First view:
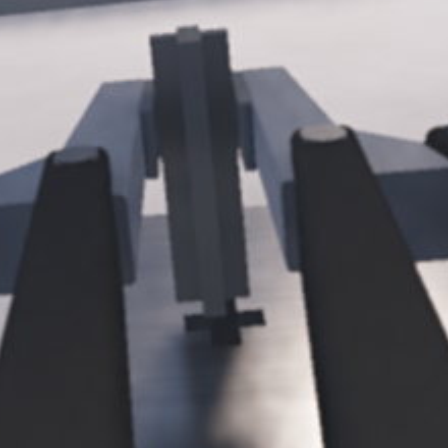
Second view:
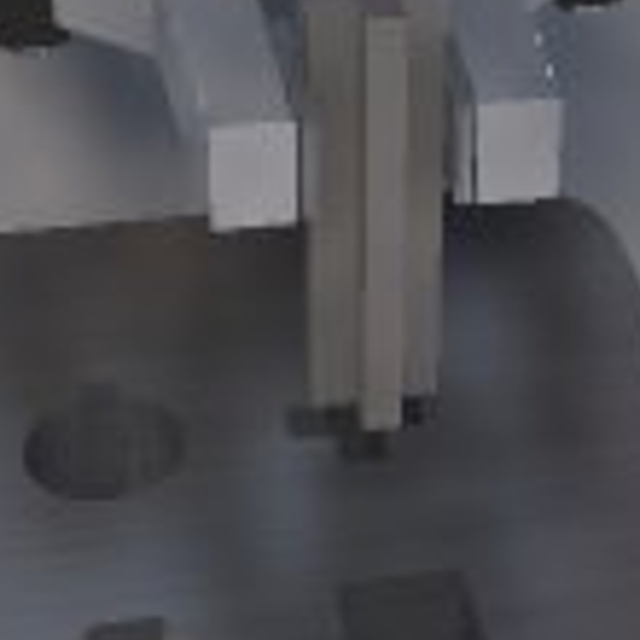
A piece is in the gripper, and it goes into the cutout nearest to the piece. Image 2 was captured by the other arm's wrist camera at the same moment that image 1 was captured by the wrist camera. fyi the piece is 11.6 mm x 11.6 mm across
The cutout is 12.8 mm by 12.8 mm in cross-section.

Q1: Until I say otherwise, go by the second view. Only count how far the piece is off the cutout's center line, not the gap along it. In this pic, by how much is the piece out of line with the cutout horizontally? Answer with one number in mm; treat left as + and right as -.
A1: -1.6 mm

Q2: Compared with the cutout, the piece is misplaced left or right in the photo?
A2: Right

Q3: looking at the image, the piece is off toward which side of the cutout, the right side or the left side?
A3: the right side

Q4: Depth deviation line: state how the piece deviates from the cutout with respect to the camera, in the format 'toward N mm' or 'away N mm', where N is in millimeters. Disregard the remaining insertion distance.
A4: toward 0.8 mm

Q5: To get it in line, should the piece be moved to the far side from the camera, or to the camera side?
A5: To the far side from the camera, 0.8 mm.
